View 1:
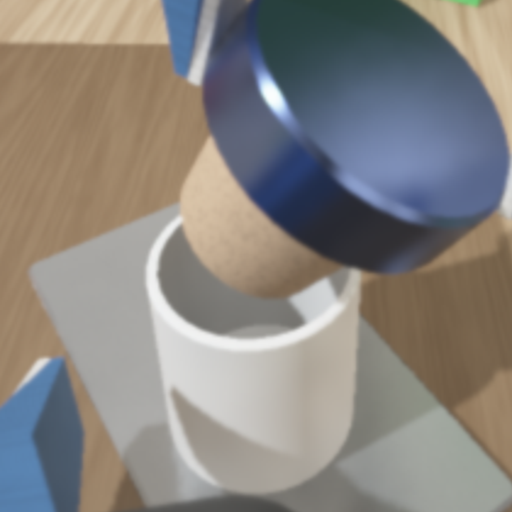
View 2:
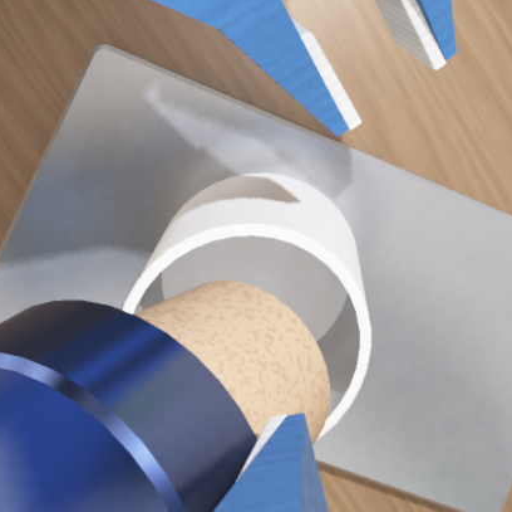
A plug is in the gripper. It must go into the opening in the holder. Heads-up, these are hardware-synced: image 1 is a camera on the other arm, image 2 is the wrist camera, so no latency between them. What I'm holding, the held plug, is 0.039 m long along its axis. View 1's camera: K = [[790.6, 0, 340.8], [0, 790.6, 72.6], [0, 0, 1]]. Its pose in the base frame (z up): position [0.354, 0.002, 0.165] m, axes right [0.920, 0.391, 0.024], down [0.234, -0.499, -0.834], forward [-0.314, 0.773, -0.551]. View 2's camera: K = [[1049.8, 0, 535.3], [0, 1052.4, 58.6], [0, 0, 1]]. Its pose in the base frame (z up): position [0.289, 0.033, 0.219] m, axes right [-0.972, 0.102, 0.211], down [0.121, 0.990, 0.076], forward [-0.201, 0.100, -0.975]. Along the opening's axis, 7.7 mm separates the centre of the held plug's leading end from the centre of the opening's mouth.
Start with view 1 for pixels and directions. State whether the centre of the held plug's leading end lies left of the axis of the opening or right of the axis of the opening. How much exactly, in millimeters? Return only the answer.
0.4 mm right
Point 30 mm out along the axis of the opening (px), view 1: (247, 119)

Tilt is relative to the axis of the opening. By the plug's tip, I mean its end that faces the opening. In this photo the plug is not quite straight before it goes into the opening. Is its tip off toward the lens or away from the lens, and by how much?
Away from the lens, 13.1°
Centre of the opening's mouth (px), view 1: (255, 259)

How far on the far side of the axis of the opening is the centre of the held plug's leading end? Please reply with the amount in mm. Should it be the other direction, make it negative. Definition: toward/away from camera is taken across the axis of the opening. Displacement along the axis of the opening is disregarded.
0.9

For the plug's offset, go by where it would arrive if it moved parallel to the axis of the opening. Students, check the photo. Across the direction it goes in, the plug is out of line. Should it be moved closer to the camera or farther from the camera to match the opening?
Closer
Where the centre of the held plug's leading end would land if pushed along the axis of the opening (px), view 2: (247, 353)
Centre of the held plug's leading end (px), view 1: (255, 222)

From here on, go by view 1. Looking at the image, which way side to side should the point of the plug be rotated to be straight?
Right

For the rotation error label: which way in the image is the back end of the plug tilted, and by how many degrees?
Right, 31.0°
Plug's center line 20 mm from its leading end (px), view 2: (147, 452)
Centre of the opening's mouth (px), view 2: (245, 347)
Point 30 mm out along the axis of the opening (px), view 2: (230, 433)
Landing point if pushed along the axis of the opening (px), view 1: (256, 255)
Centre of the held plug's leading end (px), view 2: (244, 372)
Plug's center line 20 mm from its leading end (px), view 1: (319, 156)

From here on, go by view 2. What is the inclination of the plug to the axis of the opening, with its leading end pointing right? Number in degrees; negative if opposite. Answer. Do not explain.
29.6

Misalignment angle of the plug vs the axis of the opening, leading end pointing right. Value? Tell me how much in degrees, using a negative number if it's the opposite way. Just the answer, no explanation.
29.6
